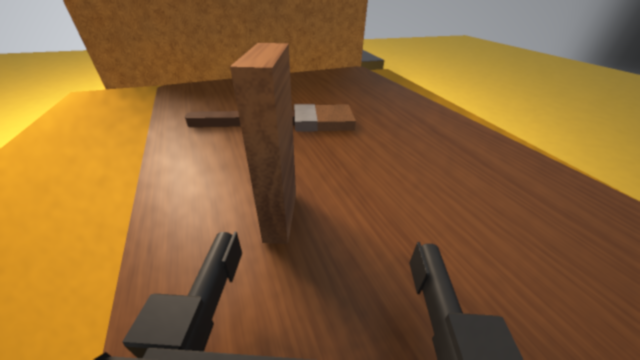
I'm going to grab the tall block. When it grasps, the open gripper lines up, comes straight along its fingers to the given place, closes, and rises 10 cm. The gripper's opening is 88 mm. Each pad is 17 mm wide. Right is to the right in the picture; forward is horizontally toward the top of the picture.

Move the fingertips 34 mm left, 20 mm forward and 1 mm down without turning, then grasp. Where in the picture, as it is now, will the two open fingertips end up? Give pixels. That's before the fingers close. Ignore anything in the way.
(189, 216) and (341, 224)

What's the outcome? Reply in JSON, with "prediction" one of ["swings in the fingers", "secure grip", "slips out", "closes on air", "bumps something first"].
{"prediction": "closes on air"}
